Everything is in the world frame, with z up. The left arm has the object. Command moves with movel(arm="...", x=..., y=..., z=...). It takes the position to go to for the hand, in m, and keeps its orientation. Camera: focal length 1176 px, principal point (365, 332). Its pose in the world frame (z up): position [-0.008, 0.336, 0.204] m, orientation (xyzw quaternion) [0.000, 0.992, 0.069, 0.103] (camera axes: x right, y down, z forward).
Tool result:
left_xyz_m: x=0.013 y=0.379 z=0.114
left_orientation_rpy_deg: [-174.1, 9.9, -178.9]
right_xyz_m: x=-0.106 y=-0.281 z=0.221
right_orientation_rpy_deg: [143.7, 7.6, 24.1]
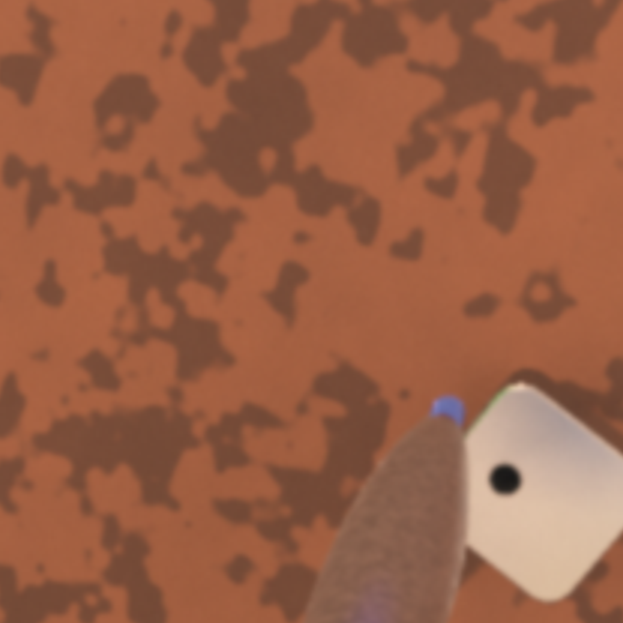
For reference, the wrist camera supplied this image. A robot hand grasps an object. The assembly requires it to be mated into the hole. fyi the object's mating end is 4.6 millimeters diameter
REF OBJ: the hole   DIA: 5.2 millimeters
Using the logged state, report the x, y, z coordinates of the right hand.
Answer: x=-0.106 y=-0.281 z=0.221
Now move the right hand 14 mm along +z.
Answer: movel(arm="right", x=-0.106, y=-0.281, z=0.235)
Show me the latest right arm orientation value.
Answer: [143.7, 7.6, 24.1]
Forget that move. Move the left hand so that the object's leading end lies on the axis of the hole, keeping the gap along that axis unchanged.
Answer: movel(arm="left", x=0.008, y=0.396, z=0.114)
